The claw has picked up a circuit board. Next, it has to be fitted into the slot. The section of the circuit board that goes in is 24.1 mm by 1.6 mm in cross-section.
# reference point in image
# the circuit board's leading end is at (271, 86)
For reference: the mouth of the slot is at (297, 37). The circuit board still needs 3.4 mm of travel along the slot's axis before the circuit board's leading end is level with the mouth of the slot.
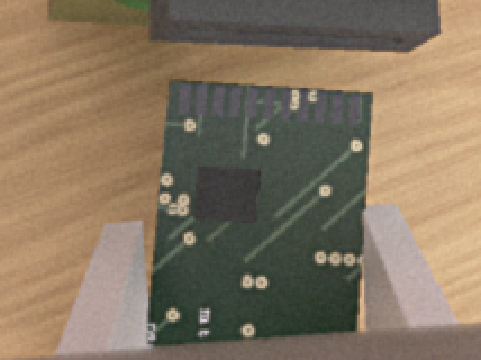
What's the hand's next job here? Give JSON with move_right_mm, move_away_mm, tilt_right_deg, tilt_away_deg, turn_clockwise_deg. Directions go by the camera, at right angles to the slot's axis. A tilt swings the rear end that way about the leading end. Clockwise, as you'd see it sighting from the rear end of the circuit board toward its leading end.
{"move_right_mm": 3.2, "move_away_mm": -9.1, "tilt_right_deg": 7, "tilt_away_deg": -4, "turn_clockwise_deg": 23}
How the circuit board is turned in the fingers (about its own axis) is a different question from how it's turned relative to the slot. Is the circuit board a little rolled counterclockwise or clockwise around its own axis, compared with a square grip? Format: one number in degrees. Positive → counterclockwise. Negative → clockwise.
5
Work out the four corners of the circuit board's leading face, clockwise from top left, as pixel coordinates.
(169, 79), (373, 92), (373, 94), (171, 81)
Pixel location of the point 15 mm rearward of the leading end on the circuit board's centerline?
(261, 214)
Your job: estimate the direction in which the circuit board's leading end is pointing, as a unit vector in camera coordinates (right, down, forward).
[0.07, -0.98, 0.17]
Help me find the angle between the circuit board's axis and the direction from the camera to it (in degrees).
82
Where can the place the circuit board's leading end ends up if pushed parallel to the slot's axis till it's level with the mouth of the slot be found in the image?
(270, 58)
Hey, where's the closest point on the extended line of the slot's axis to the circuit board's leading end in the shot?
(298, 67)
